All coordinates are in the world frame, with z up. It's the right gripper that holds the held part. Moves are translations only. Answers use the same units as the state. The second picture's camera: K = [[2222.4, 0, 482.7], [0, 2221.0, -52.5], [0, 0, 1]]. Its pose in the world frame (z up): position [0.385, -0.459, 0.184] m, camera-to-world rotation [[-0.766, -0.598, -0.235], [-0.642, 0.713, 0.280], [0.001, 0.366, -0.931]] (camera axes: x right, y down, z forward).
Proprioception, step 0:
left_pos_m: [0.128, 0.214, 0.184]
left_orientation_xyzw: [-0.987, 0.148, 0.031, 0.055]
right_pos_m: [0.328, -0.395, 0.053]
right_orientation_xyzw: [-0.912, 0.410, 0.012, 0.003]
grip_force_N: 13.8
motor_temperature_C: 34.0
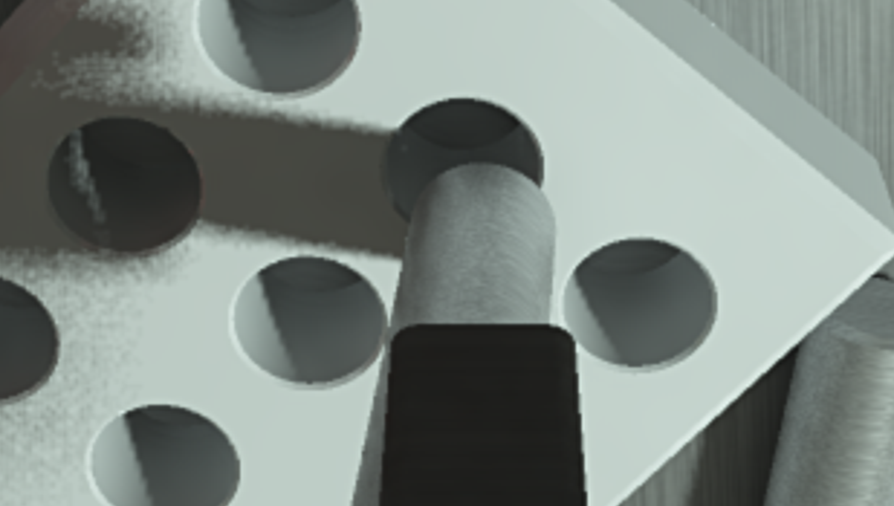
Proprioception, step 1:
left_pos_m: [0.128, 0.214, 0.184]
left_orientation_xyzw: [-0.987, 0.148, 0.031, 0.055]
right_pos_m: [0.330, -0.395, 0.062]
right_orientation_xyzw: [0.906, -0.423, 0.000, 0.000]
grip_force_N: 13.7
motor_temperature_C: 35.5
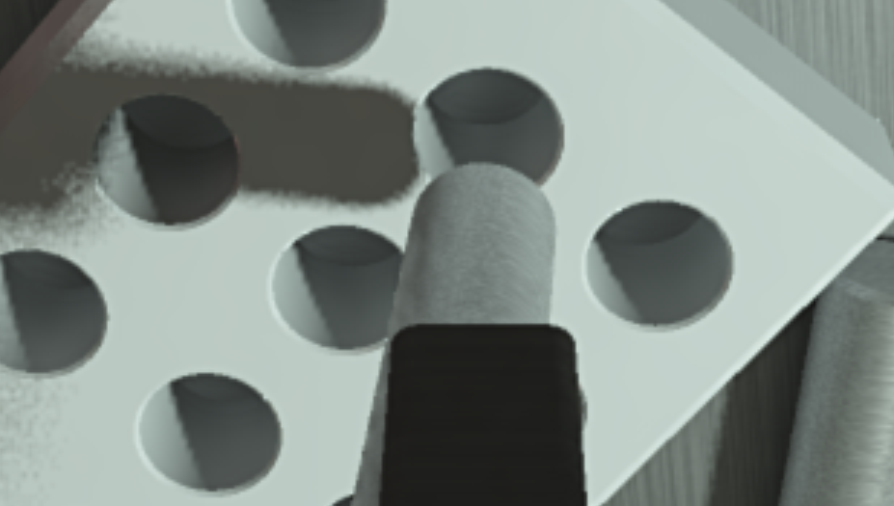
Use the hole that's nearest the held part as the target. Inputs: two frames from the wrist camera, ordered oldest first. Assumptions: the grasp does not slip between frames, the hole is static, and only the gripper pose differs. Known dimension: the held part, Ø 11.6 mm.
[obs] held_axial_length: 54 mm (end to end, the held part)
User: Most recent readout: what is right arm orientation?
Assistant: [0.906, -0.423, 0.000, 0.000]
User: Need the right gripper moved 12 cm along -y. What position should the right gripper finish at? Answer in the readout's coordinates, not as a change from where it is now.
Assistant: [0.330, -0.515, 0.062]
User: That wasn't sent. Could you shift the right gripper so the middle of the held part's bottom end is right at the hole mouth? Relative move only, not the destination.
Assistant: [0.001, -0.002, -0.011]
